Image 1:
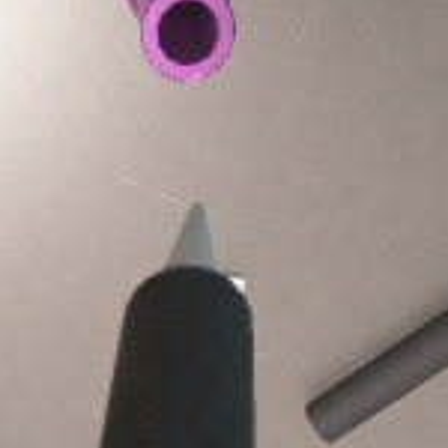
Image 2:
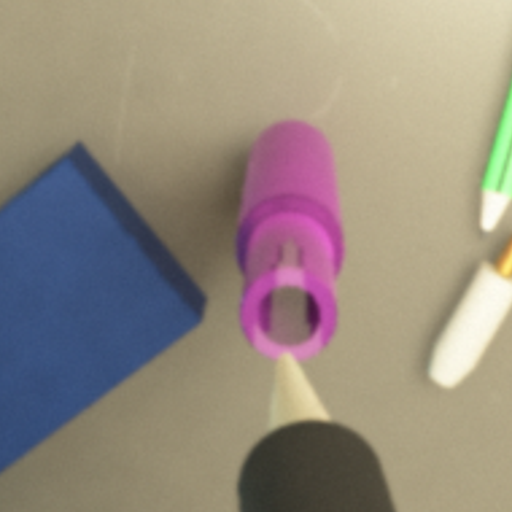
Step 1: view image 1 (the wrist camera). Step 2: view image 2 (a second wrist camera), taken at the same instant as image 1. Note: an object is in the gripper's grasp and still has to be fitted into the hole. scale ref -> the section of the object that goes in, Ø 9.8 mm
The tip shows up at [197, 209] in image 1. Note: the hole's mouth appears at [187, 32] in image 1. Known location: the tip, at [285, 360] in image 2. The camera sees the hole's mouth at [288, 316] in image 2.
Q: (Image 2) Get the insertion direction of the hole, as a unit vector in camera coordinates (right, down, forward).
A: [-0.04, -0.48, 0.88]
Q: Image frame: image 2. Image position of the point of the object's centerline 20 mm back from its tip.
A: [297, 421]
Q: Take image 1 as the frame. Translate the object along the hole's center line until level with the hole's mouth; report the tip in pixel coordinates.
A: [182, 101]
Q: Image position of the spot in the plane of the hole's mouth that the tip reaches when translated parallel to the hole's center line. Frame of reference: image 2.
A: [288, 248]
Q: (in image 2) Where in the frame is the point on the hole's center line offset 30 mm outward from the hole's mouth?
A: [287, 381]
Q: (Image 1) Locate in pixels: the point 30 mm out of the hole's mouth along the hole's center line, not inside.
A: [196, 80]
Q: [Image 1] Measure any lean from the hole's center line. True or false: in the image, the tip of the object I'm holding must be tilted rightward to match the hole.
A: False
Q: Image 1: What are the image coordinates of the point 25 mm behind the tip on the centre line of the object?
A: [191, 283]
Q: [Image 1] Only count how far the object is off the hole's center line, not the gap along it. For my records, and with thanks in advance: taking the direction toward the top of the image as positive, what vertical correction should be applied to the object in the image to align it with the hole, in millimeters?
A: +11.1 mm
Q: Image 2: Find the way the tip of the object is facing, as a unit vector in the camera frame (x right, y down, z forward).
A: [-0.11, -0.48, 0.87]
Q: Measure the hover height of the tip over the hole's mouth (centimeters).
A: 5.23
